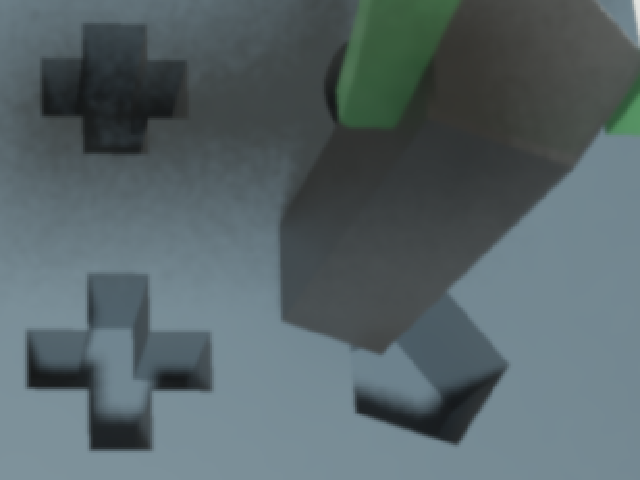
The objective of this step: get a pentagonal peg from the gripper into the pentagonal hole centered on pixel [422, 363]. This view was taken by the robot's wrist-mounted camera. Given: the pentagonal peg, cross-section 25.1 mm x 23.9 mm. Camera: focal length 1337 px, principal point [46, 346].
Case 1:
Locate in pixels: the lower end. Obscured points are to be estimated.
[348, 276]
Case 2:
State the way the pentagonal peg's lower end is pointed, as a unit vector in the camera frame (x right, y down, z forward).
[-0.05, 0.29, 0.96]
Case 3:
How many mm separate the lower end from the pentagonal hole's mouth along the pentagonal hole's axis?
1.9 mm
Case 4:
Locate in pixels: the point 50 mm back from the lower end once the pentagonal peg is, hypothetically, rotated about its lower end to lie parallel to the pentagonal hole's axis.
[456, 123]
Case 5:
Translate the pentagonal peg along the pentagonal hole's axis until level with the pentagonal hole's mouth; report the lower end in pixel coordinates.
[345, 281]
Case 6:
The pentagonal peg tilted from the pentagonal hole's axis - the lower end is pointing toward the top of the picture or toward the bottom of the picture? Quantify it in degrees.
up, 1 degree
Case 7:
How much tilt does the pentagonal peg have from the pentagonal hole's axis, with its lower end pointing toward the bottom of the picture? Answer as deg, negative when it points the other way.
-1
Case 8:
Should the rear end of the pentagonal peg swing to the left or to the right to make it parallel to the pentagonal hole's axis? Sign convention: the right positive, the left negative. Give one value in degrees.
-1
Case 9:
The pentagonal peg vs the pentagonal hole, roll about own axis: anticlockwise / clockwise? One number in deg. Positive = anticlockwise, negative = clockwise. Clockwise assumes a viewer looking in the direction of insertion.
-1
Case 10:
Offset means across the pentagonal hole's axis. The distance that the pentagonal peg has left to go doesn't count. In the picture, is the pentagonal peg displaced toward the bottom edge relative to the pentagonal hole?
No
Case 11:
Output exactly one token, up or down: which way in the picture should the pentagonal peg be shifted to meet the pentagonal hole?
down
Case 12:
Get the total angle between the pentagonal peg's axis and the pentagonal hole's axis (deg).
1 degree
